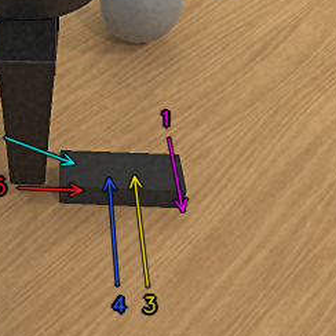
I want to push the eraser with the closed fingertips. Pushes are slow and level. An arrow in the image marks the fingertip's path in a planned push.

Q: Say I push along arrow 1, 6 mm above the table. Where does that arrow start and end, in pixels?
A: From (168, 138) to (182, 210)

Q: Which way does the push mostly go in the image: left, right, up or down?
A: down

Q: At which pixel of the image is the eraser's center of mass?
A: (119, 178)

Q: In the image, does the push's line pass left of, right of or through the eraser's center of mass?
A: Right of it

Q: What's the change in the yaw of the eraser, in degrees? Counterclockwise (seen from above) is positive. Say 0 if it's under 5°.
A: -48
